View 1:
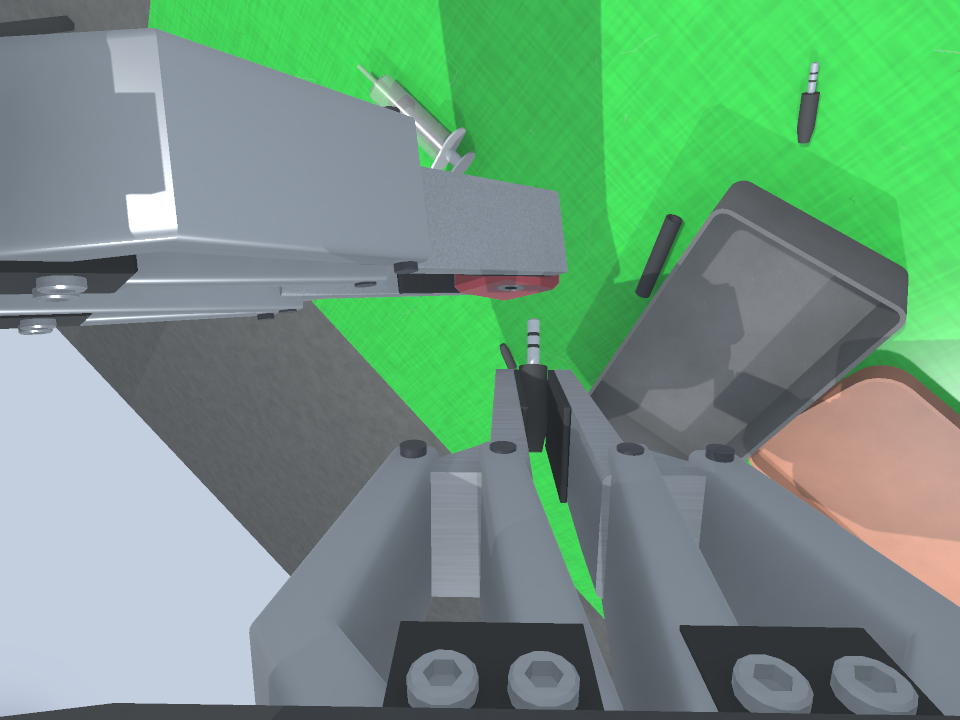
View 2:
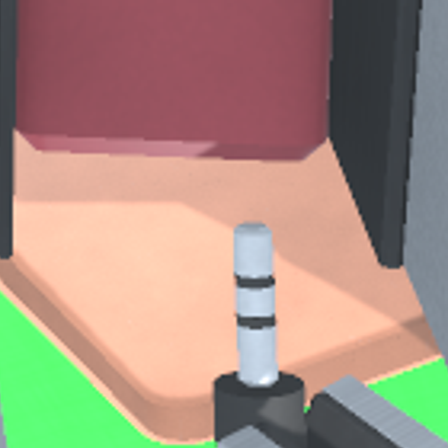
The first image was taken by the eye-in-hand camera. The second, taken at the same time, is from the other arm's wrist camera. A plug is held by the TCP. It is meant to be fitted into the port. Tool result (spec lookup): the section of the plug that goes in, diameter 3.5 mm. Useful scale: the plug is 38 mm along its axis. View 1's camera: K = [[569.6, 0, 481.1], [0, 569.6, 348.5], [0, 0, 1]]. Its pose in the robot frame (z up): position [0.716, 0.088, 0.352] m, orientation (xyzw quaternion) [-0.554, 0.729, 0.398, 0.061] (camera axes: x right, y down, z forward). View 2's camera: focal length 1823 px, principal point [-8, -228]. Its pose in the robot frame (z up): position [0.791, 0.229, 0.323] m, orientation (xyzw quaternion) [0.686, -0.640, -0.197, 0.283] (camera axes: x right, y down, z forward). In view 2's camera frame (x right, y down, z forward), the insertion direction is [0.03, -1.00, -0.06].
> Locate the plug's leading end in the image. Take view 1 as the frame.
[533, 319]

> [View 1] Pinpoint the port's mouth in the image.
[510, 287]

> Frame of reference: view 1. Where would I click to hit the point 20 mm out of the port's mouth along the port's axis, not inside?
[510, 355]

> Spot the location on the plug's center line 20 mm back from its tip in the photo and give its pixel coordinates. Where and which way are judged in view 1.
[533, 387]

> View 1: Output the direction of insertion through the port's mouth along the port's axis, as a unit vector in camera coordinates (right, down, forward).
[0.01, -0.99, 0.12]

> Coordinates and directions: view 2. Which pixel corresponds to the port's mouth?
[210, 134]

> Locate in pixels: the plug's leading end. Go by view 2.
[252, 225]

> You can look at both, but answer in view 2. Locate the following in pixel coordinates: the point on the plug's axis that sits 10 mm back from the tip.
[256, 338]

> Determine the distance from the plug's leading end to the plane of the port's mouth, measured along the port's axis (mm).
9.3

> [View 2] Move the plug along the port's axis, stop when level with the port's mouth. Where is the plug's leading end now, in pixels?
[256, 122]

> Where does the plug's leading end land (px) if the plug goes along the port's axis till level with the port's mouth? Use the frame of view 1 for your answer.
[533, 287]

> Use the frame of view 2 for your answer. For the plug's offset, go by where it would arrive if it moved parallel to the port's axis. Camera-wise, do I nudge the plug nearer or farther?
nearer

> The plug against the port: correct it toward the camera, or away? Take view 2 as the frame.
toward the camera

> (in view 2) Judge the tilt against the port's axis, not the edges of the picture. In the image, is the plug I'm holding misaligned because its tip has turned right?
No

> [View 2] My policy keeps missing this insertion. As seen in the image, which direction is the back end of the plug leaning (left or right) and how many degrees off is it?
Right, 4 degrees

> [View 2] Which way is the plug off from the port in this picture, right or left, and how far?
Right, 3.9 mm

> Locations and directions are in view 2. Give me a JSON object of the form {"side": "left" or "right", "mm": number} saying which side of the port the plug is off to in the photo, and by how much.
{"side": "right", "mm": 3.9}

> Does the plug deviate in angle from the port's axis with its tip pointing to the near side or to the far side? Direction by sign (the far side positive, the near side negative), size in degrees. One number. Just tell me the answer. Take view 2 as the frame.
+4

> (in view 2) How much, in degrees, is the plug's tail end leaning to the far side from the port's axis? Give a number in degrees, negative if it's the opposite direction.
-4
